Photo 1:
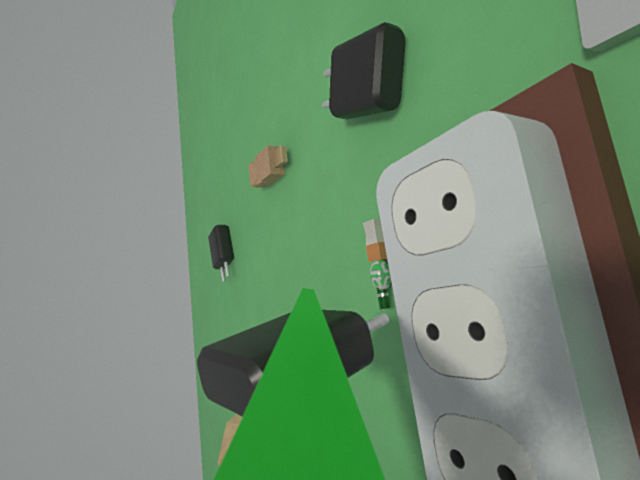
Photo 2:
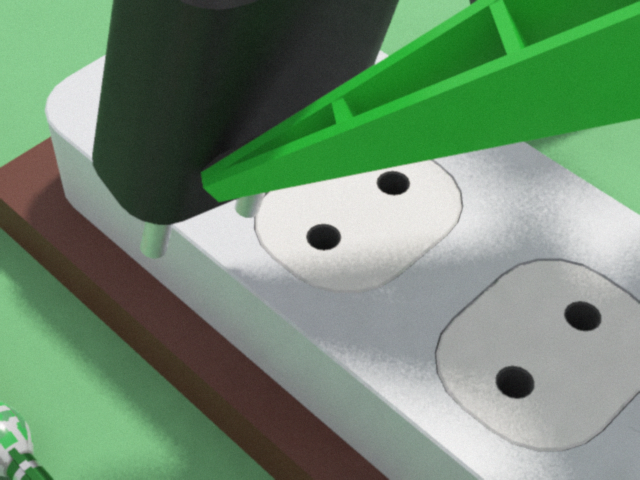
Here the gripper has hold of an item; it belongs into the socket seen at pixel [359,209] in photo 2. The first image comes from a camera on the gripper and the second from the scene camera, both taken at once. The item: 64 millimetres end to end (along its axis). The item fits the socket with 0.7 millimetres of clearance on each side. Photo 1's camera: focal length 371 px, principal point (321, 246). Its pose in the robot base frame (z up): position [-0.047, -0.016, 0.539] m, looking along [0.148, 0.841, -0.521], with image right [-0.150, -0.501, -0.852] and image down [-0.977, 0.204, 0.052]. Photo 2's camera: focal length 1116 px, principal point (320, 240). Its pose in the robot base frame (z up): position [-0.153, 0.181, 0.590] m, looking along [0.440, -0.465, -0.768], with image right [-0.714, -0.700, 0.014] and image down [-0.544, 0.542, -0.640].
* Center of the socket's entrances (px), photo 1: (453, 331)
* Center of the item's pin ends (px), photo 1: (366, 317)
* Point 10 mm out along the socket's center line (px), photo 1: (433, 336)
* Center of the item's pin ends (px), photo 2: (200, 229)
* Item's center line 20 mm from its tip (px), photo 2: (222, 150)
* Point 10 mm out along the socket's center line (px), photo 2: (361, 172)
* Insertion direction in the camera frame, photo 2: [-0.01, 0.64, 0.77]
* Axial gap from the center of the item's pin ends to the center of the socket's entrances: 13 mm
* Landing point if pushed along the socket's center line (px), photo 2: (205, 276)
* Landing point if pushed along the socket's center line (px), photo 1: (390, 312)
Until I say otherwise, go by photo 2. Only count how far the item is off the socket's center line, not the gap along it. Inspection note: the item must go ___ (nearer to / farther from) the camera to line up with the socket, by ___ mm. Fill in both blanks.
Farther from, 15 mm
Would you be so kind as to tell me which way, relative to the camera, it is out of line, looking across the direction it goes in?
Toward the camera
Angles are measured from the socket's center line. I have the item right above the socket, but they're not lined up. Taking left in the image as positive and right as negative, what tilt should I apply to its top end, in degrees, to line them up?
13°
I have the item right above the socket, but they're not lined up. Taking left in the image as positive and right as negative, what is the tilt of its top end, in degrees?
-13°
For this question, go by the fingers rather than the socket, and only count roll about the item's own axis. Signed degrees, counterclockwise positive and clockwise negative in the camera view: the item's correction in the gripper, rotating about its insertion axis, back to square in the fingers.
-28°
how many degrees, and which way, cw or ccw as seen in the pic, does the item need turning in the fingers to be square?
28° cw
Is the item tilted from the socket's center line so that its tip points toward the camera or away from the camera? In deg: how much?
2° away
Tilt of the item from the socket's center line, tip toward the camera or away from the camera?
Away
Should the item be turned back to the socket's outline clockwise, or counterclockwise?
counterclockwise
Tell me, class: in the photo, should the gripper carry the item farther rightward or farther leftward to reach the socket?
It should carry it farther rightward.
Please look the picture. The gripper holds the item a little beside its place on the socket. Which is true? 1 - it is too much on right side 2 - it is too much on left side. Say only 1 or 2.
2
